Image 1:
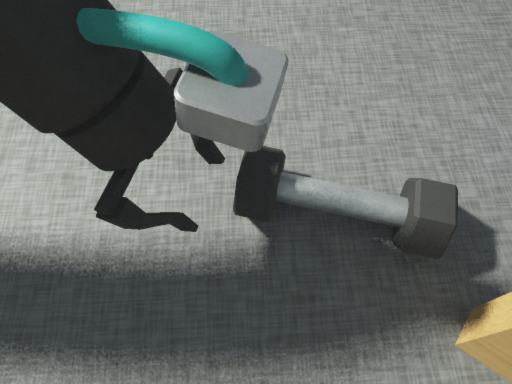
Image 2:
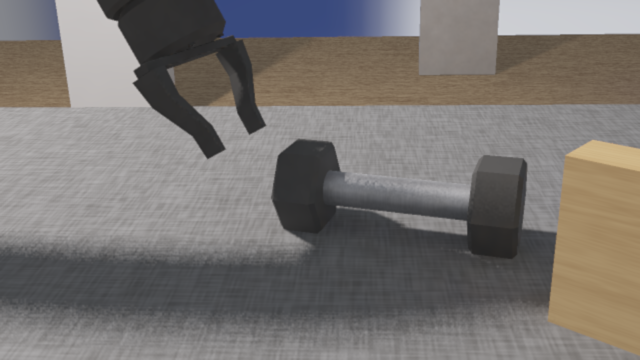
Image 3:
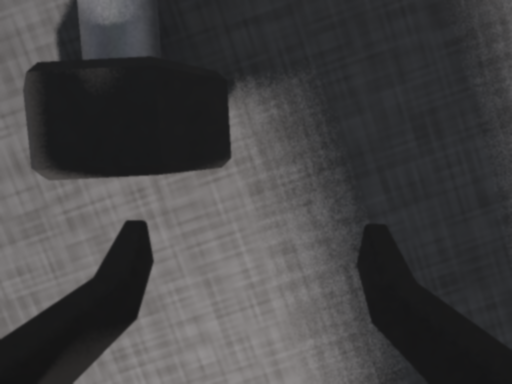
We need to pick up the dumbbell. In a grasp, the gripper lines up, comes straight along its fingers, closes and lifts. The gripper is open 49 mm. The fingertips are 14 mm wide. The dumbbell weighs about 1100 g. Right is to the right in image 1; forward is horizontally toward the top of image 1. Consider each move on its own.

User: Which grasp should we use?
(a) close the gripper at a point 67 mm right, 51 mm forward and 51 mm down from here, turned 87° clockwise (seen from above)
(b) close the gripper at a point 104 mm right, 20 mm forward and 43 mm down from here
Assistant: (b)

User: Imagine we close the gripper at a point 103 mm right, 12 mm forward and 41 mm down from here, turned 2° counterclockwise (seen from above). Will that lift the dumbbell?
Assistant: Yes

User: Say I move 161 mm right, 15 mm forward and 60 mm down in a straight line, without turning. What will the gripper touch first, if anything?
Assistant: The dumbbell

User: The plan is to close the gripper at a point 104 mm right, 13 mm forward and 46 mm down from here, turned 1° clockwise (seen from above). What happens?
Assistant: It's held firmly, and lifts cleanly.

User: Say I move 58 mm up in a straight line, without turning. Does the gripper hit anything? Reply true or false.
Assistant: false
